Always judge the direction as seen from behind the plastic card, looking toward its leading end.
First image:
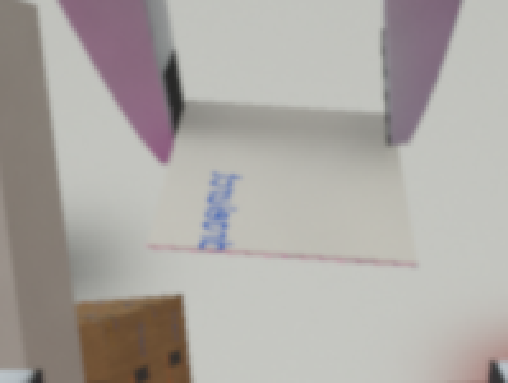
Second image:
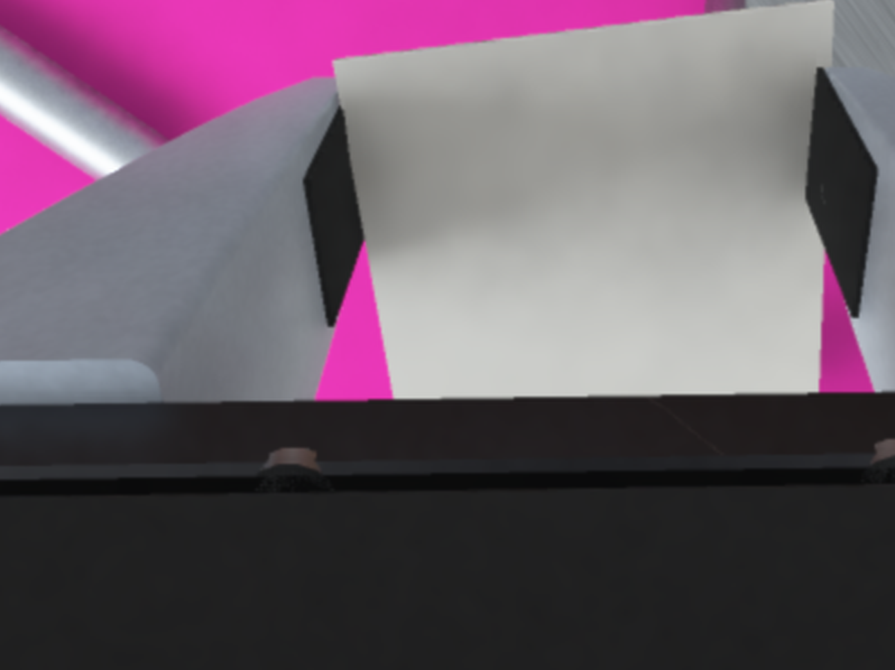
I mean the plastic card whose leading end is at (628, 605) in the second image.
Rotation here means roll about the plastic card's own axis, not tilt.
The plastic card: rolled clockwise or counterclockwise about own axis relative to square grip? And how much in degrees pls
10 degrees counterclockwise

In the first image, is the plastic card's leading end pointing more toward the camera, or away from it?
toward

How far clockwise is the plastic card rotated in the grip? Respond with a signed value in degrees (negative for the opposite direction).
-10
